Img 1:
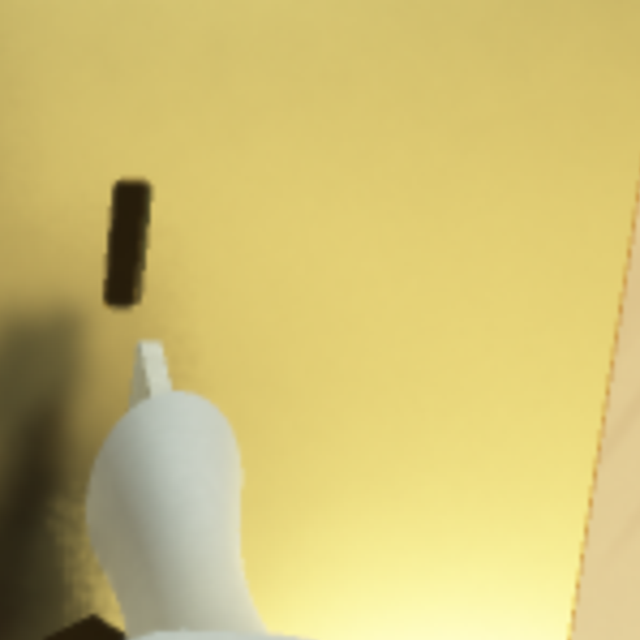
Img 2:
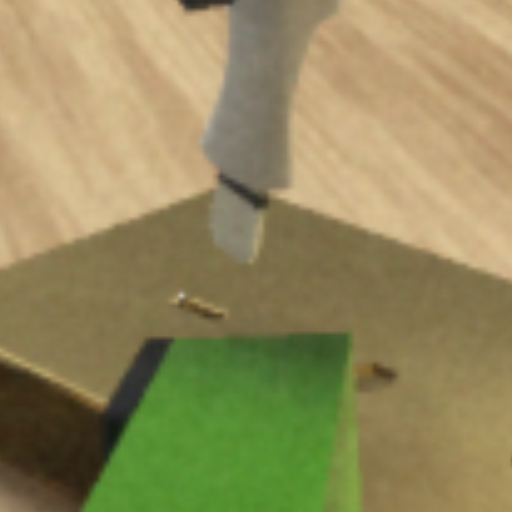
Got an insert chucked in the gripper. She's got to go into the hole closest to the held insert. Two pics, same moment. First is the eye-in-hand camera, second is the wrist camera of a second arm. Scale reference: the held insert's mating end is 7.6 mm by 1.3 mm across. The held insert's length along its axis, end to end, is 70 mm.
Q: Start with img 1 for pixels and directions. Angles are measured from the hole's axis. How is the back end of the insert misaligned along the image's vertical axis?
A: Tilted down
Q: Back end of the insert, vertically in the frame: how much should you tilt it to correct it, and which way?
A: 19.4°, up
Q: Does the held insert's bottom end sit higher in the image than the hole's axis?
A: No
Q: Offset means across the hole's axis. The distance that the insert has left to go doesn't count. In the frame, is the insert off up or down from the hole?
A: down
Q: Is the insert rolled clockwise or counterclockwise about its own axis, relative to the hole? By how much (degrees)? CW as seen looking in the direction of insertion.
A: 1.5° counterclockwise
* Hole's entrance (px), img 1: (127, 245)
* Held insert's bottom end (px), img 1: (139, 378)
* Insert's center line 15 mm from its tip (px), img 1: (162, 496)
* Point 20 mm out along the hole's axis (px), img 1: (198, 269)
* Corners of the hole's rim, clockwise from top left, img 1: (116, 182), (148, 182), (137, 306), (105, 306)
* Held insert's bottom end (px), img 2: (231, 252)
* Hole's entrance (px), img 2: (198, 307)
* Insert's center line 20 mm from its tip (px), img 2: (252, 127)
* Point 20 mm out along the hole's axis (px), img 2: (189, 164)
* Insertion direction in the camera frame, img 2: [-0.01, 0.92, 0.39]
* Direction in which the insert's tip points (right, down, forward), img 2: [-0.22, 0.76, 0.62]
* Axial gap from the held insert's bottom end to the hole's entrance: 10 mm
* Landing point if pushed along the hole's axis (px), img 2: (235, 326)
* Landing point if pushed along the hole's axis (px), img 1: (107, 358)
